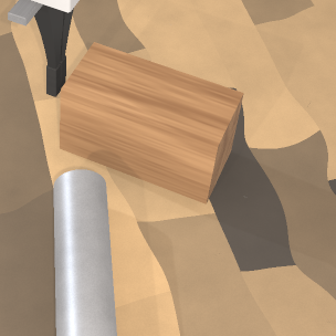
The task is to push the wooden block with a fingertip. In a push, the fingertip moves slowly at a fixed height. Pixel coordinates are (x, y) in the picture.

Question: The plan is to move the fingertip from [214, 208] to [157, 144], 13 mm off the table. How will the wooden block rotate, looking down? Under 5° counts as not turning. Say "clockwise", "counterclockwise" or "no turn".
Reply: counterclockwise
